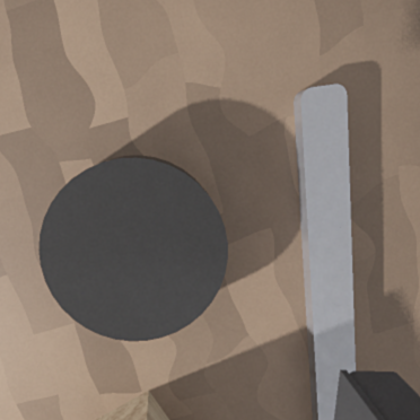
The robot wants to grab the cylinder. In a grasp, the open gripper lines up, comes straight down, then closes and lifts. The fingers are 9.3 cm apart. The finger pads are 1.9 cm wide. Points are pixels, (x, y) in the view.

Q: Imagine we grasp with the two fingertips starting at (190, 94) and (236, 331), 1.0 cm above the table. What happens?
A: It slips out as the fingers close.
